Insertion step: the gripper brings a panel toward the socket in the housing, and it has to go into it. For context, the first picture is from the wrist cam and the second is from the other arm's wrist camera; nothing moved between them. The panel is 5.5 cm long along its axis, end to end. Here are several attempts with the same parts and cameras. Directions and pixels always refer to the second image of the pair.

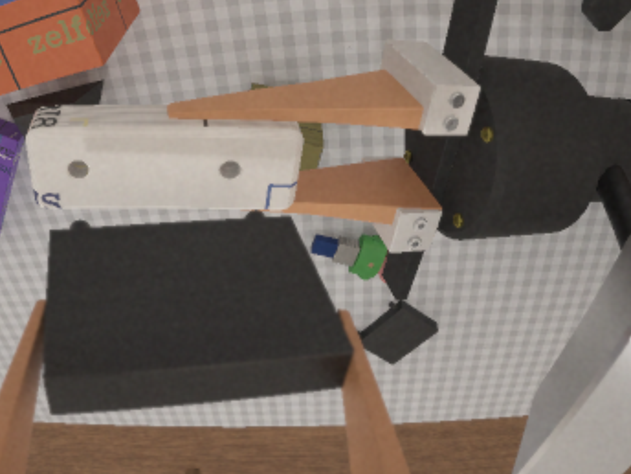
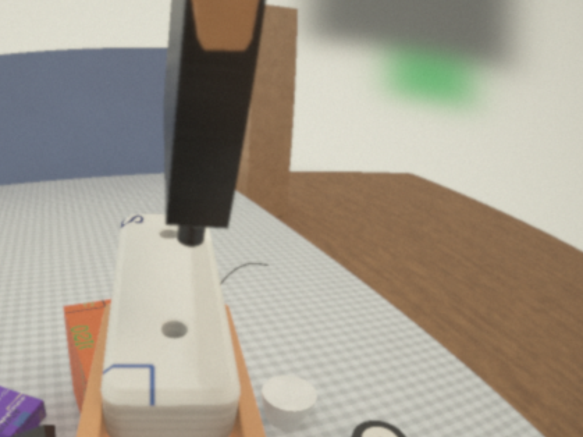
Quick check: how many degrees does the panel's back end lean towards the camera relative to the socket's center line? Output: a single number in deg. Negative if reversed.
7

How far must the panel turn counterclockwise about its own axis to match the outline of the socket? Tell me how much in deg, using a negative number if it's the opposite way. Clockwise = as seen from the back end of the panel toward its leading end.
0

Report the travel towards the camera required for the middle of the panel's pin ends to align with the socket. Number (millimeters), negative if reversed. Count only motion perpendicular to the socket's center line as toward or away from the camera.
-4.0

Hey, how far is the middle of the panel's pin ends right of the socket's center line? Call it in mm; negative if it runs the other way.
2.7

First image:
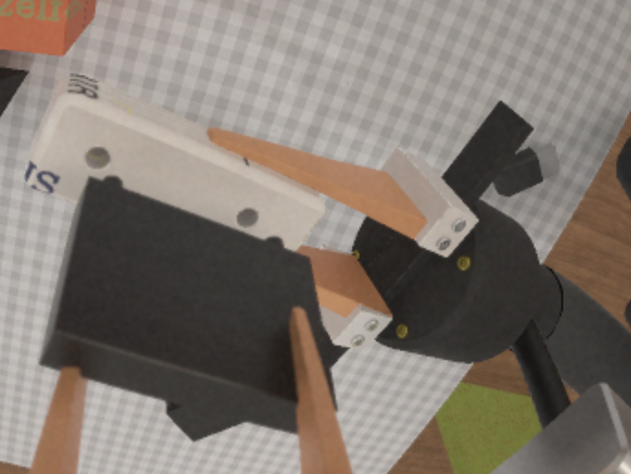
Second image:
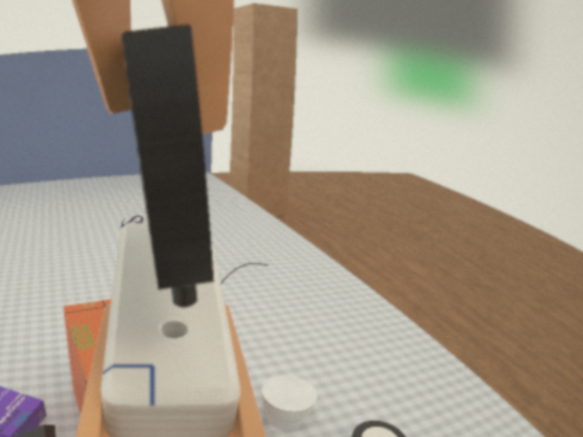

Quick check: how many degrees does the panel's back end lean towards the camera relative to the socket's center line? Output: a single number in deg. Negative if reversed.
-5

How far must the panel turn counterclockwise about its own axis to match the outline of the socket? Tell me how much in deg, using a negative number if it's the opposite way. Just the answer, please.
-5

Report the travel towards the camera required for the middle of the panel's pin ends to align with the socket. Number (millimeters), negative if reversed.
-4.4

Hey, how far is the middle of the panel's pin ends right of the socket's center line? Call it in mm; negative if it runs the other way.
0.4

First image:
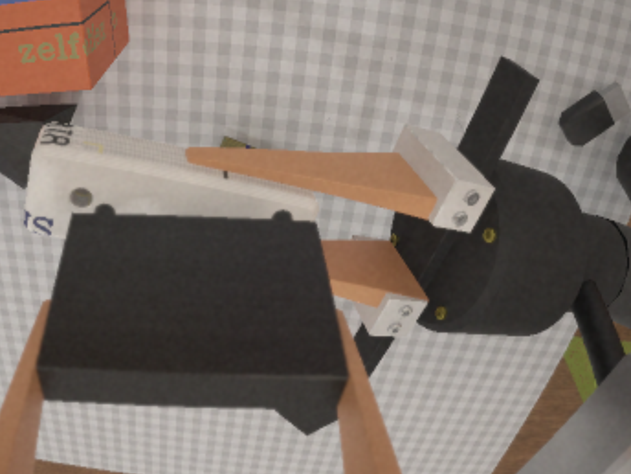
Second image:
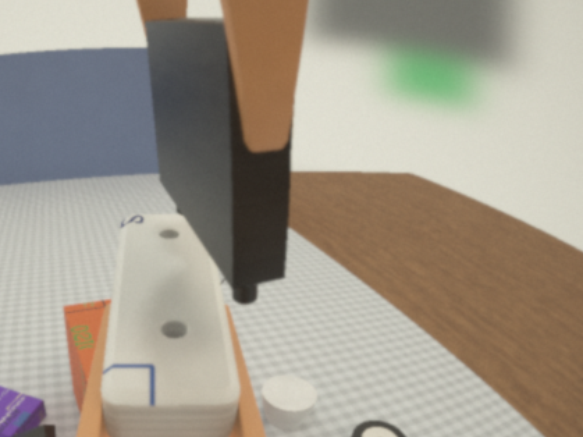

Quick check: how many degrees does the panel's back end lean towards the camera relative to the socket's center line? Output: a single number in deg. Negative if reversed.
-1

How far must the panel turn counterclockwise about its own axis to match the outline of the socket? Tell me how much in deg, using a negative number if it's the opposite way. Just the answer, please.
-13

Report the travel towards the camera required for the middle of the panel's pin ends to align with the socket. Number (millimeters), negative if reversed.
-5.1

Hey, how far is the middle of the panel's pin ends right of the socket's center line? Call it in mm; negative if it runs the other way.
9.8

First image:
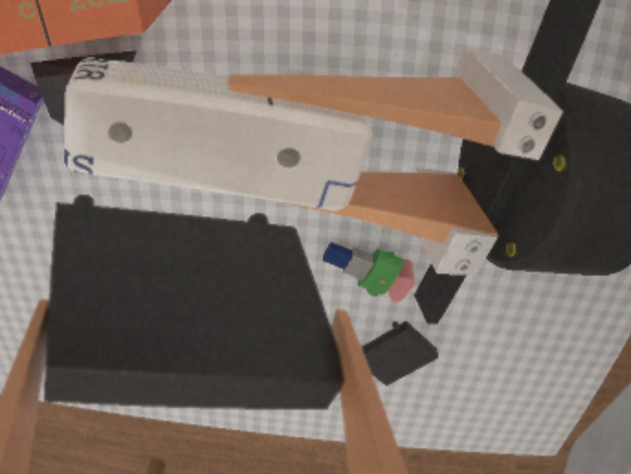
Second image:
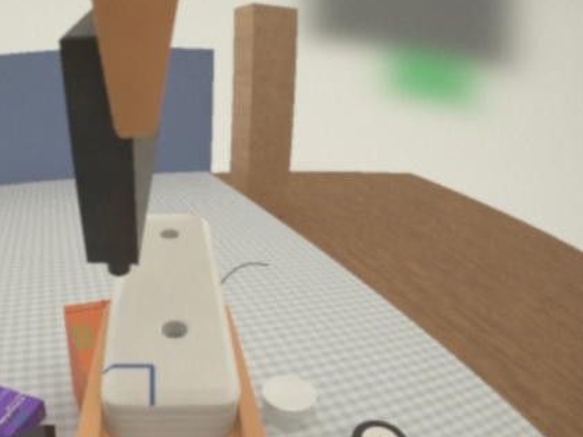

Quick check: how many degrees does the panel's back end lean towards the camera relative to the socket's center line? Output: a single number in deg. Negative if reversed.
9

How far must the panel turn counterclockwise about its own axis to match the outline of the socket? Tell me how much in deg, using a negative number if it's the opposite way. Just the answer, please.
5

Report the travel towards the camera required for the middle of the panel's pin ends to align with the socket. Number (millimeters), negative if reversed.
6.1

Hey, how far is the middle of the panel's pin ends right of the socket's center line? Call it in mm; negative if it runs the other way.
-10.7
